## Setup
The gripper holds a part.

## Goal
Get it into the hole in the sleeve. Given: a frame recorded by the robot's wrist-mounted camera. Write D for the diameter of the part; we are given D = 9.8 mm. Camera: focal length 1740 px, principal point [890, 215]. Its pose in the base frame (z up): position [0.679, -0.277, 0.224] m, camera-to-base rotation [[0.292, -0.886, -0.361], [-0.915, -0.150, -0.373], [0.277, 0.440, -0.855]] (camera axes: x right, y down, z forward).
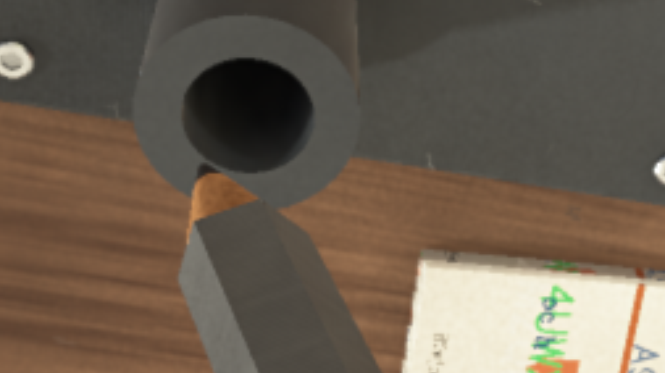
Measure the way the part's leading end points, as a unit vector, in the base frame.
[0.00, 0.24, -0.97]
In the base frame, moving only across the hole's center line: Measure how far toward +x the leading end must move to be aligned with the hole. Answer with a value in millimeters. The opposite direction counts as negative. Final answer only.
0
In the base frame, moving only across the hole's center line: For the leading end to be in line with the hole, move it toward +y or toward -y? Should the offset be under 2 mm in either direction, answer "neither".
-y
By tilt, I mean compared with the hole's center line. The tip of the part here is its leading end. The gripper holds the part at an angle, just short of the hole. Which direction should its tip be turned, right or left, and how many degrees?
Right, 14 degrees
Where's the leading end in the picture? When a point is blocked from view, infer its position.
[204, 168]
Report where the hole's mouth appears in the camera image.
[248, 116]
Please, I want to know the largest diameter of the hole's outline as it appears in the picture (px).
133
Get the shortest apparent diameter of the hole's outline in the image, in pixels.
114
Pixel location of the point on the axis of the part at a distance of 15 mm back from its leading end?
[244, 257]
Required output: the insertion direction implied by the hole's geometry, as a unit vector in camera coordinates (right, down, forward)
[-0.28, -0.44, 0.85]
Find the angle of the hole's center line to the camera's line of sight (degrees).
23
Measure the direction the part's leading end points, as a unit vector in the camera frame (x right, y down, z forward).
[-0.49, -0.46, 0.74]
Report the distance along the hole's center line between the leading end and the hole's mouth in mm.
12 mm
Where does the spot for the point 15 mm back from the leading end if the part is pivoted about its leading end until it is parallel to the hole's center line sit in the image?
[191, 253]
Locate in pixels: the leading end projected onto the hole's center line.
[243, 171]
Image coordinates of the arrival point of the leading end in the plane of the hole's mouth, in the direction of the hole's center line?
[212, 113]
